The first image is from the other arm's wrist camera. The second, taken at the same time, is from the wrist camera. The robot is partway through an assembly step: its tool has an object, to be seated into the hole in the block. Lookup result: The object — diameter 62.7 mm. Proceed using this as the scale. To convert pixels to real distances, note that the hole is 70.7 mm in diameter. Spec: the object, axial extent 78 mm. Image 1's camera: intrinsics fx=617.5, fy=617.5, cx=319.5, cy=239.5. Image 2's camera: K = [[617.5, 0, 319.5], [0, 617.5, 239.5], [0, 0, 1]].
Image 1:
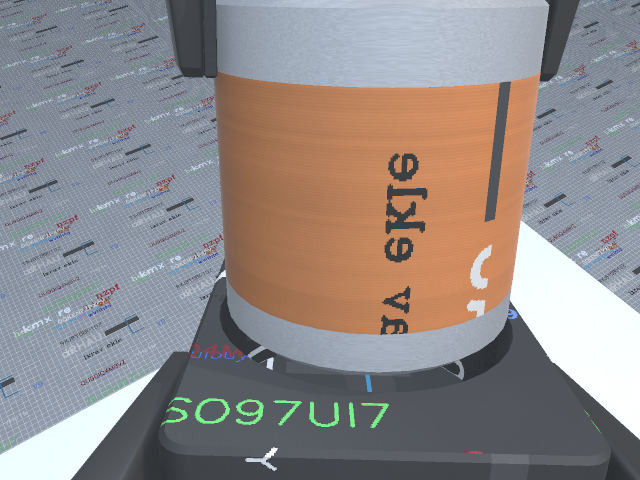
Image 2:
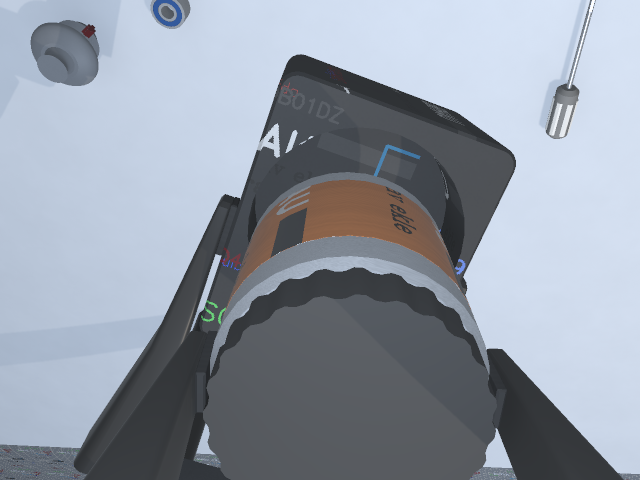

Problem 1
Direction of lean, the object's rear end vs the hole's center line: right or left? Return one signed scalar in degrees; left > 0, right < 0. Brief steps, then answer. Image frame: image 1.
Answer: Leading end at [365, 301]
50 mm back along its center line: [373, 78]
If it were straight, that would be at [381, 77]
The difference has a component of 7.8 px left
At about 4.98 px/mm, that's 7.8 / 4.98 = 1.6 mm
Its rear end leans asin(1.6 / 50) = 2° that way, so its leading end points right
=> 2

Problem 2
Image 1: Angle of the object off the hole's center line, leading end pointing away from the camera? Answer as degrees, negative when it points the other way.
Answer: 3

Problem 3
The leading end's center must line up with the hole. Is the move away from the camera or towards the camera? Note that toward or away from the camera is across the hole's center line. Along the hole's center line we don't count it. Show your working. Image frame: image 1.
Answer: Image 1: leading end at [365, 301], hole at [364, 310]
Image 2: leading end at [346, 264], hole at [356, 235]
Let g be the gap along the axis, d the offset away from image 1's camera, and s the offset to the right in image 1
s ≈ 0.1 mm
In image 1 it looks 2.2 mm out along the axis: 0.9 g + 0.44 d = 2.2
In image 2 it looks 8.5 mm out along the axis: 0.36 g - 0.74 d + 0.58 s = 8.5
Solving: g = 6.5 mm, d = -8.3 mm
=> away
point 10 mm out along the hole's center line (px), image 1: [367, 273]
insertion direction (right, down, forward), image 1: [-0.04, 0.94, 0.34]
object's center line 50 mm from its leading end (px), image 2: [347, 349]
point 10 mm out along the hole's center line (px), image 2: [358, 246]
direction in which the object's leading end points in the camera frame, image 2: [0.03, -0.38, 0.92]
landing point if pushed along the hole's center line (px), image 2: [344, 257]
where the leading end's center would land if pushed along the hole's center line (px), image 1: [363, 326]

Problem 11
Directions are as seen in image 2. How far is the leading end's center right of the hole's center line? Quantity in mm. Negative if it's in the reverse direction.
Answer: -4.9

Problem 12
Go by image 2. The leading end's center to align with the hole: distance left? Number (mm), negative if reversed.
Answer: -4.9

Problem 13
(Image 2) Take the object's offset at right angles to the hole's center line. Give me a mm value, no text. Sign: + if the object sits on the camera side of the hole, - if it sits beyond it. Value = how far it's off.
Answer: -6.8

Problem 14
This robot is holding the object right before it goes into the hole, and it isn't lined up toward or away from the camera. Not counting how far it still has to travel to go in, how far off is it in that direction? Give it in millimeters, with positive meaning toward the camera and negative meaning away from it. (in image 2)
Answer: -6.8 mm
